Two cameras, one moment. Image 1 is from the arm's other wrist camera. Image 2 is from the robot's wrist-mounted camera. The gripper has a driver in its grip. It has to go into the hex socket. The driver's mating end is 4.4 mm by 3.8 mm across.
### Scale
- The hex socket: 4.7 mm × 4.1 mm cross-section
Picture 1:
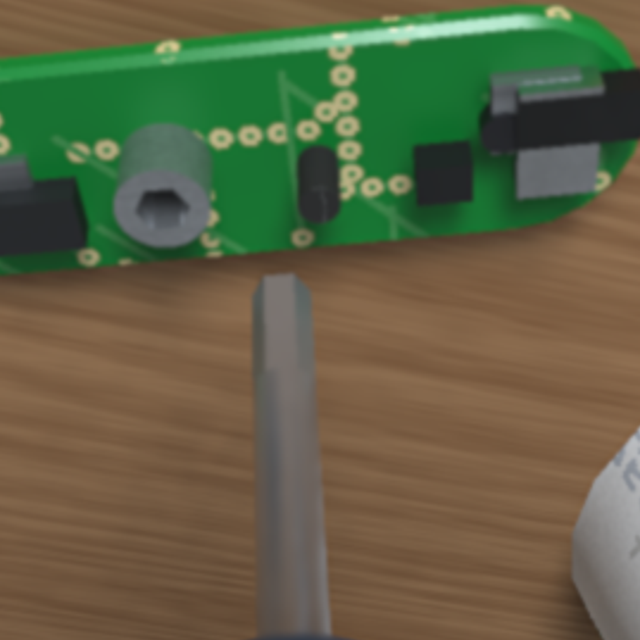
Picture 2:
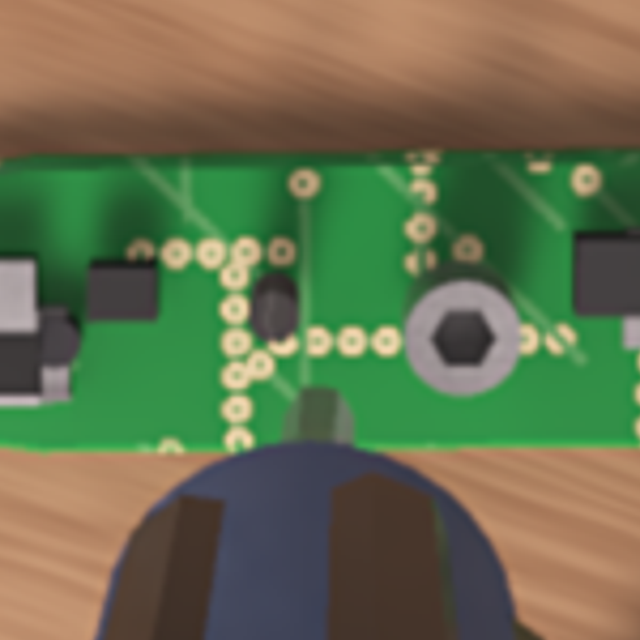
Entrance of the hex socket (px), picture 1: [162, 209]
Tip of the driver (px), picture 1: [281, 291]
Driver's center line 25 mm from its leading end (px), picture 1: [290, 562]
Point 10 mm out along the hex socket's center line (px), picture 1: [155, 291]
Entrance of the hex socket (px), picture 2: [463, 338]
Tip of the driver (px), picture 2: [318, 415]
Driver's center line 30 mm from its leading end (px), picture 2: [311, 581]
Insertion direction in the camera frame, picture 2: [0.01, -0.26, 0.96]
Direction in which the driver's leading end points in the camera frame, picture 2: [0.02, -0.25, 0.97]
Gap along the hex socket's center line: 12.9 mm
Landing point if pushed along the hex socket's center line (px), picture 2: [317, 359]
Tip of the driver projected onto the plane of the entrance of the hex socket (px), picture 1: [280, 185]
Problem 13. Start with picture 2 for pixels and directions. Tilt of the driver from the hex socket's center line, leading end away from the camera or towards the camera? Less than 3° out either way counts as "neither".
neither
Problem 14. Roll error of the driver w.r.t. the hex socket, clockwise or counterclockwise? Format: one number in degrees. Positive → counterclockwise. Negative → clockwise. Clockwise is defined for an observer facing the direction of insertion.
-1
